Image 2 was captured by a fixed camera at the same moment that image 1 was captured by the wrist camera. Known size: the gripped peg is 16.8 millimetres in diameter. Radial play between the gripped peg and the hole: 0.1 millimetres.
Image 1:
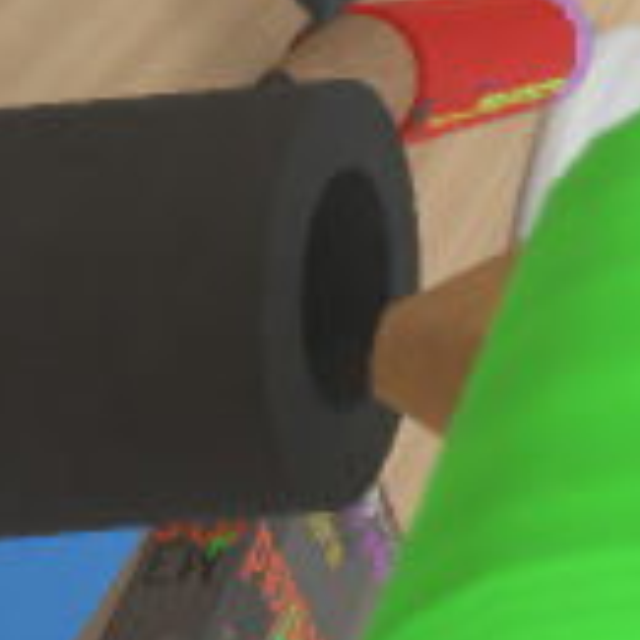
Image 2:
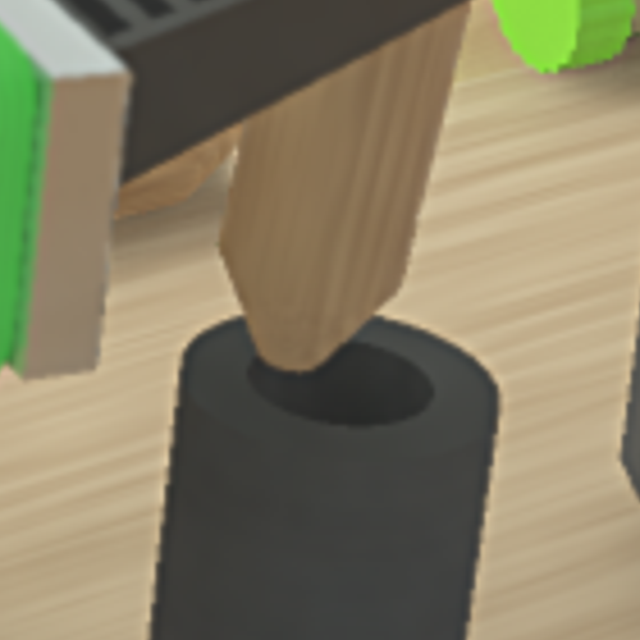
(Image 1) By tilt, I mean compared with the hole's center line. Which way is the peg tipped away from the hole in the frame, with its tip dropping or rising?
rising
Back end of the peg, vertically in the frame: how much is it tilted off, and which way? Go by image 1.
6°, down
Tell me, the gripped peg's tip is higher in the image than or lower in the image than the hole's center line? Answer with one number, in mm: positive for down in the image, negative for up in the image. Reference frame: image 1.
4.5
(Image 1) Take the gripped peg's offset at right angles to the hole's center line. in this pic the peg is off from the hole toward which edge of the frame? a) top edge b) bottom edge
b
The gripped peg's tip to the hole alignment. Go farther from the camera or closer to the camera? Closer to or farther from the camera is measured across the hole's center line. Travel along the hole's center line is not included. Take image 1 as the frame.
farther
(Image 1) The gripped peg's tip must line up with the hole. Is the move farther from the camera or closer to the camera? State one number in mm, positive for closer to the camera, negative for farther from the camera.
-4.6
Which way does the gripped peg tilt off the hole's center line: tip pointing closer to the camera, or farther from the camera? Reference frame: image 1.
closer
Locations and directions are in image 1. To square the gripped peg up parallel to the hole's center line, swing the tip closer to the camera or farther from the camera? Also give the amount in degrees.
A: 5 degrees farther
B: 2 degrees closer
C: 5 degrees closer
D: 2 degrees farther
A
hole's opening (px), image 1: (349, 287)
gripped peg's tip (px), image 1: (384, 352)
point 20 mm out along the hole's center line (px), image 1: (628, 264)
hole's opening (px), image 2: (340, 381)
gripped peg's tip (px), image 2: (289, 352)
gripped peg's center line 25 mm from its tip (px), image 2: (345, 112)
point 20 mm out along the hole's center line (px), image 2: (367, 179)
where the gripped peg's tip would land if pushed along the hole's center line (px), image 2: (284, 395)
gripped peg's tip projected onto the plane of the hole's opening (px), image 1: (321, 357)
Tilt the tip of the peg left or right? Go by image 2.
Right
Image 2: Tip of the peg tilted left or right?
Left
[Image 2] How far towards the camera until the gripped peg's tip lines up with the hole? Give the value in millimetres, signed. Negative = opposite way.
-4.2
